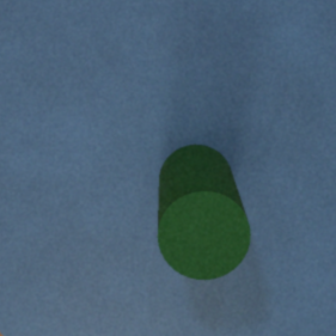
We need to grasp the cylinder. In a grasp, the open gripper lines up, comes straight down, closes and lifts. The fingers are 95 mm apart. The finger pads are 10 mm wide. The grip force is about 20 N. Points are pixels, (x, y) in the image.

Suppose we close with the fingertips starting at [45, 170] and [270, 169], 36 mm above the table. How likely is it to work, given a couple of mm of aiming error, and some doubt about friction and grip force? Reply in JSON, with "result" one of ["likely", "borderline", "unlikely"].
{"result": "borderline"}
